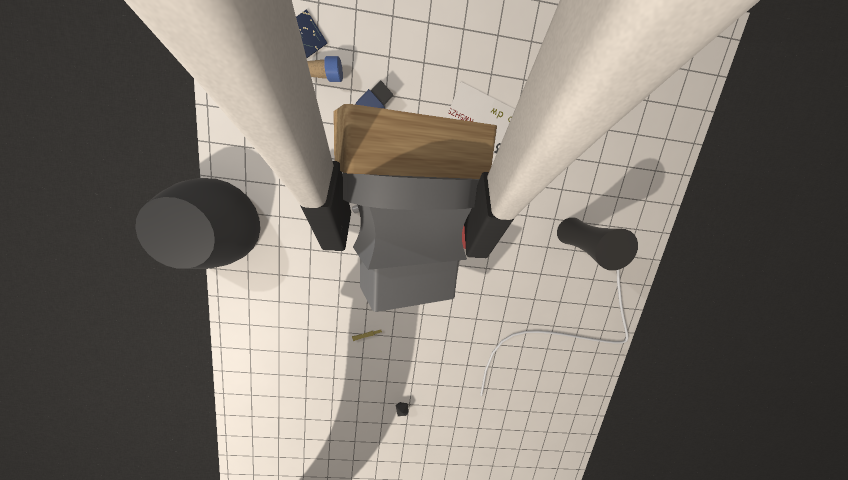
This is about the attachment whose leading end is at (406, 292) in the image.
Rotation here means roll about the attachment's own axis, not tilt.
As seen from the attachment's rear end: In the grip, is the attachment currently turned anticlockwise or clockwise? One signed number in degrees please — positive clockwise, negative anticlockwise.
-21.8
